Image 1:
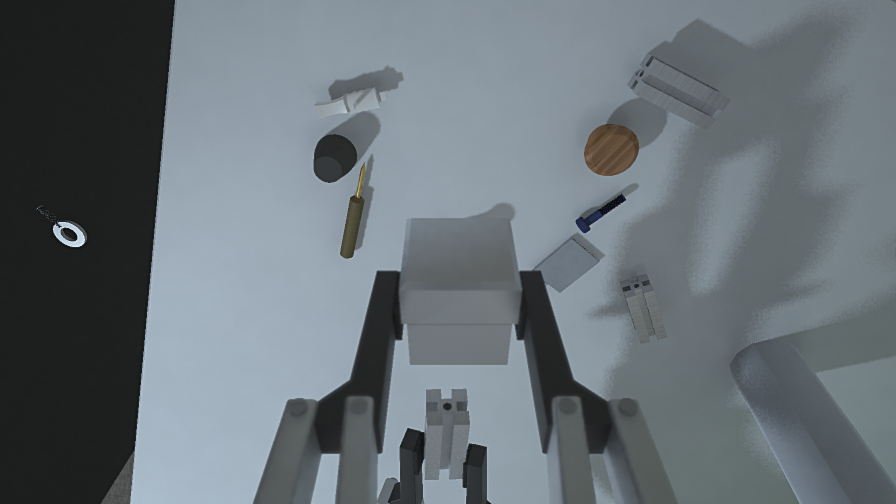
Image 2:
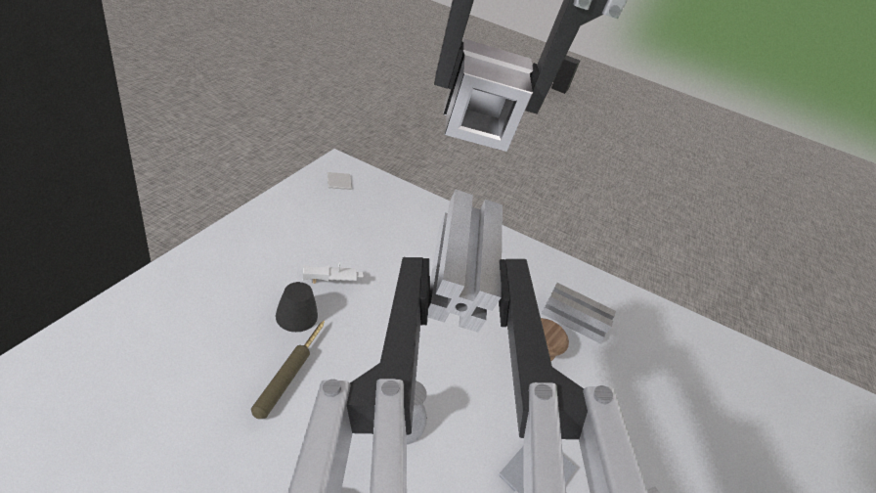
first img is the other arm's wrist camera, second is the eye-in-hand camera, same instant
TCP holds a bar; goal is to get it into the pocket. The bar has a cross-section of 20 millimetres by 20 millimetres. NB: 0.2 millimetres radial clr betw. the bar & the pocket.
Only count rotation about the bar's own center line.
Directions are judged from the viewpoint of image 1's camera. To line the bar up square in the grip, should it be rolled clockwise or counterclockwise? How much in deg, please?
18.8 degrees clockwise

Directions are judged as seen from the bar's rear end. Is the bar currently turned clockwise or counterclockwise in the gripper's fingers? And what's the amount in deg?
18.8 degrees clockwise
